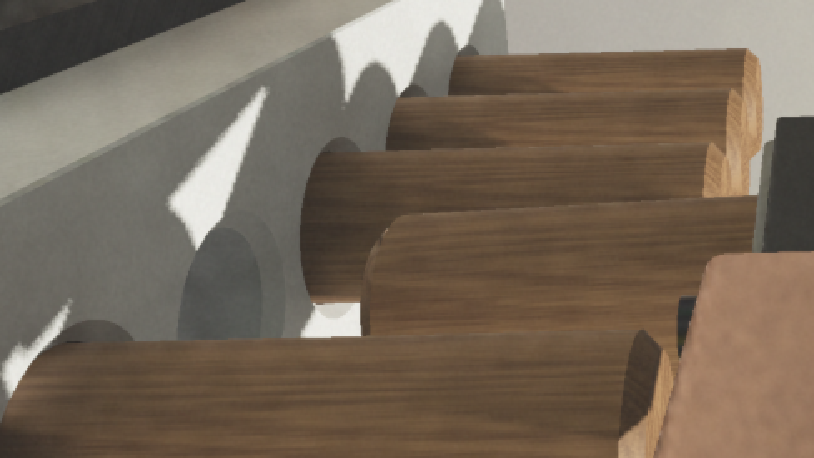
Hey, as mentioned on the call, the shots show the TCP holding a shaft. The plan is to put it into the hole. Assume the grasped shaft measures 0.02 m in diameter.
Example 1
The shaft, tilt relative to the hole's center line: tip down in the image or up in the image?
down

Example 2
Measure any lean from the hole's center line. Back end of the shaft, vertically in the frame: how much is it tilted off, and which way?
2°, up

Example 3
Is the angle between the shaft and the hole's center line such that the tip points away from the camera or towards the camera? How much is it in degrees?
away, 1 degree
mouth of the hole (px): (235, 319)
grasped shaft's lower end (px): (389, 305)
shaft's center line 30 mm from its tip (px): (656, 290)
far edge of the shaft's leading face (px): (416, 305)
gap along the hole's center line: 17.0 mm
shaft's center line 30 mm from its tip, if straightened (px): (658, 299)
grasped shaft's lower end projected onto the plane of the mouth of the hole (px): (238, 309)
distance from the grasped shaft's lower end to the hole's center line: 1.1 mm
